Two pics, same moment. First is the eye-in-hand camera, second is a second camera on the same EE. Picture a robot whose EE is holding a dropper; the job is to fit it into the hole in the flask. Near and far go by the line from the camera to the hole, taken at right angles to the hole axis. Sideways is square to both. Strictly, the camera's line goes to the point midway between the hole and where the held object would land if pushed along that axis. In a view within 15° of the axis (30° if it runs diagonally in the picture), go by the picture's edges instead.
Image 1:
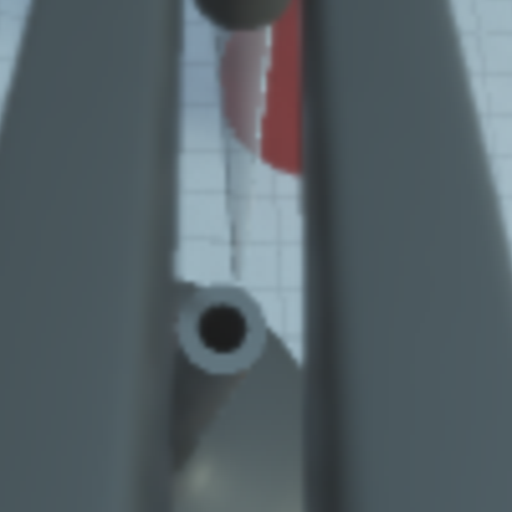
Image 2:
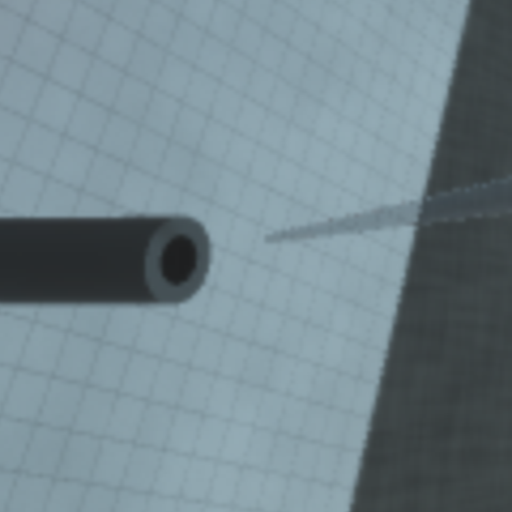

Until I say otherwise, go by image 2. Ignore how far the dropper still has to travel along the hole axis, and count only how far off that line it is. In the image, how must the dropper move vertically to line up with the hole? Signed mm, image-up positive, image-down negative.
-2 mm
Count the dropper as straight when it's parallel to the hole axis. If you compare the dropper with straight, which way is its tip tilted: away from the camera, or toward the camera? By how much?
Away from the camera, 8 degrees
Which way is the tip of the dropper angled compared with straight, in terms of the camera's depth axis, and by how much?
Away from the camera, 8°
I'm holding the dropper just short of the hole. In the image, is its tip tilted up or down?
Down
